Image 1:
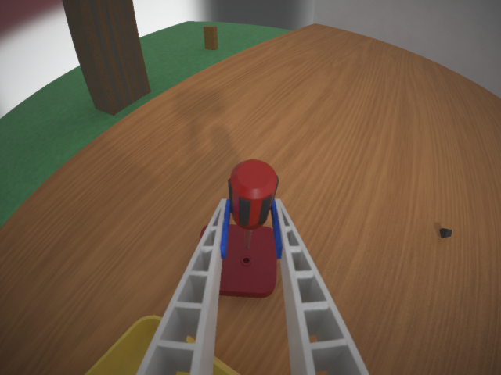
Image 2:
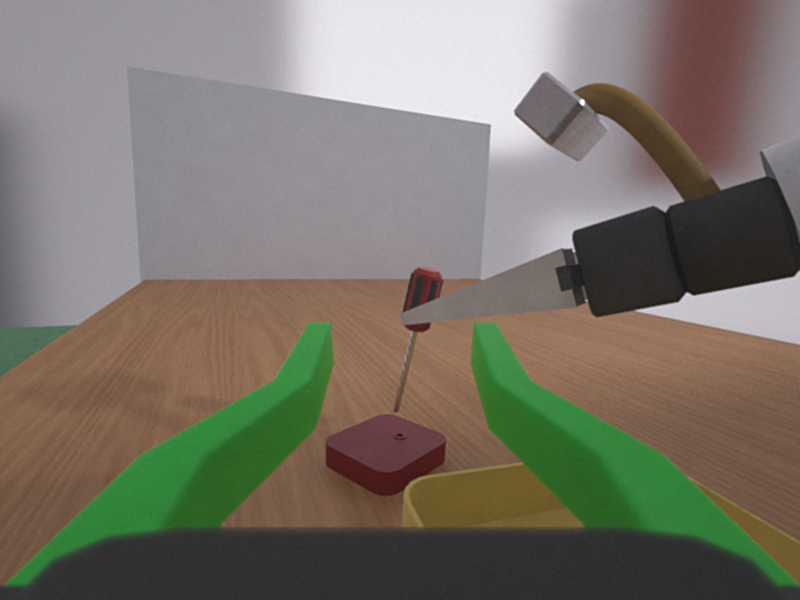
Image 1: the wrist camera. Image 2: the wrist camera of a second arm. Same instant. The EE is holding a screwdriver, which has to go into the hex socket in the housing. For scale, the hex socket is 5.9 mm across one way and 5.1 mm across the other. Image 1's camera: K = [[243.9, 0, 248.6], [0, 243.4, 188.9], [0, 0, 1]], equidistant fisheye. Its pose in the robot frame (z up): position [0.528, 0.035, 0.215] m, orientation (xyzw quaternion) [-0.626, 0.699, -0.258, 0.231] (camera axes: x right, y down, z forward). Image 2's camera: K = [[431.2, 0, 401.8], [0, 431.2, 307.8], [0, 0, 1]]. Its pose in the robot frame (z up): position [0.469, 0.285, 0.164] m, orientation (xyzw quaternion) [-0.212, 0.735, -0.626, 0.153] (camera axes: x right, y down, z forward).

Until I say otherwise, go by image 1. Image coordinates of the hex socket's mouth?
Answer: (246, 260)
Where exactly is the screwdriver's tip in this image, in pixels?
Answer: (246, 246)
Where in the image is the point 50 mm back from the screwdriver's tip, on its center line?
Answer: (248, 224)
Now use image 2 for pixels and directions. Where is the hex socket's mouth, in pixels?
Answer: (399, 435)
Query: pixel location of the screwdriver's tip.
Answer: (395, 411)
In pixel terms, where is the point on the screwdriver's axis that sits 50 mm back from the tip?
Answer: (410, 348)
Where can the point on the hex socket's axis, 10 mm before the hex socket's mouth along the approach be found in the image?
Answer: (400, 422)
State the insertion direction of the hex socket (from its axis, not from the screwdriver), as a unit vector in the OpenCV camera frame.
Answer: [-0.04, 0.98, 0.17]
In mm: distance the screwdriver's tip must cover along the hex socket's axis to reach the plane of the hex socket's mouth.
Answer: 17.0 mm
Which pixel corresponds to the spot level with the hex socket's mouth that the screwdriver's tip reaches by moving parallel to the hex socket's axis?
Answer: (394, 432)
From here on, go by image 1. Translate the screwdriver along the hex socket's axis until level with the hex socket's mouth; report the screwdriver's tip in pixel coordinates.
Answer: (246, 255)
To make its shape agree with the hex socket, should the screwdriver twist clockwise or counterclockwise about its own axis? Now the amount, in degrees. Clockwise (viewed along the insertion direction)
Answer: Hard to tell from this view: probably between 19° clockwise and 21° counterclockwise. I'd look again from closer, or from another side.
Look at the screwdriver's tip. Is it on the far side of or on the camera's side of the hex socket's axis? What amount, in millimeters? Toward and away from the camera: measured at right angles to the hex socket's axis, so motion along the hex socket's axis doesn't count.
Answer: far side, 5.1 mm
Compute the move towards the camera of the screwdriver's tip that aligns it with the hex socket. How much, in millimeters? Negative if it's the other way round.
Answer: 5.1
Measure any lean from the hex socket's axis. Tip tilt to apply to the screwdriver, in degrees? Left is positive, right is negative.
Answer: -2°
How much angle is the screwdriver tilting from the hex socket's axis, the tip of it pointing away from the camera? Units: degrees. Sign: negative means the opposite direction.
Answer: 11
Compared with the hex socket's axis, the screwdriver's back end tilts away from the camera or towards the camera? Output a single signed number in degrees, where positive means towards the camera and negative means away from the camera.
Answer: 11
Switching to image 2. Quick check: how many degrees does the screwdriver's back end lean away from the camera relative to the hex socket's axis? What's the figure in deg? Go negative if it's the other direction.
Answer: -5
